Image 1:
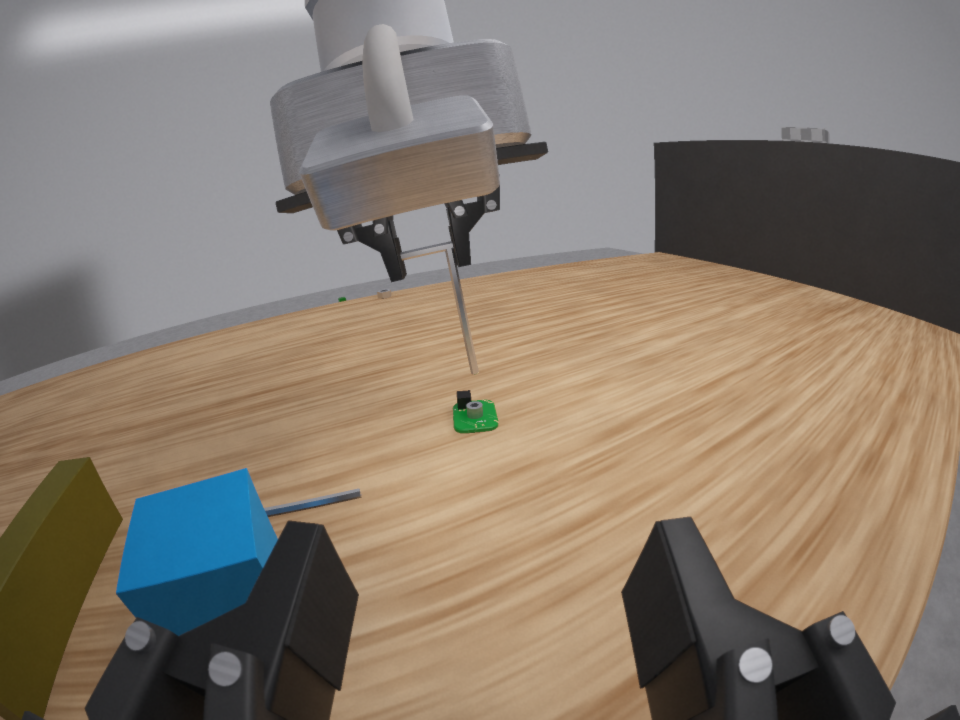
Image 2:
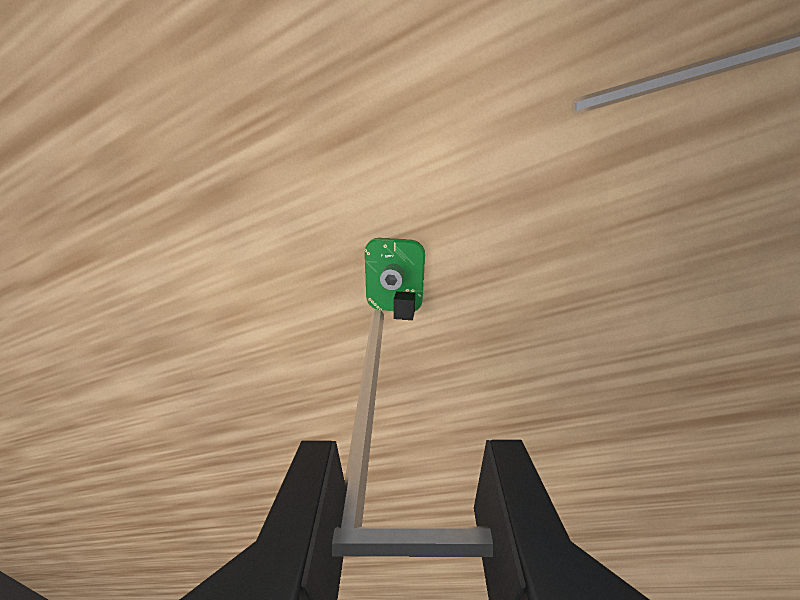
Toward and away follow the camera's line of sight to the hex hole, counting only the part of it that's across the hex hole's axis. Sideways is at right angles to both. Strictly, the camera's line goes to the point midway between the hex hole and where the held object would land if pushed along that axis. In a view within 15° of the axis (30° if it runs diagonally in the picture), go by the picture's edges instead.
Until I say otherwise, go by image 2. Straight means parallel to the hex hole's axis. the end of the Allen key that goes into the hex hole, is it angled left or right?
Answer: left
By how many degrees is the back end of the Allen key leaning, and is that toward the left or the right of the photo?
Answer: 8°, toward the right.
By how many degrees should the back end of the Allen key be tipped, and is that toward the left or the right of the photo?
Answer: 8°, toward the left.
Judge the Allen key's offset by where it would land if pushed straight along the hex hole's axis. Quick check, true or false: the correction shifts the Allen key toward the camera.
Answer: True
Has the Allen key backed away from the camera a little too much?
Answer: Yes
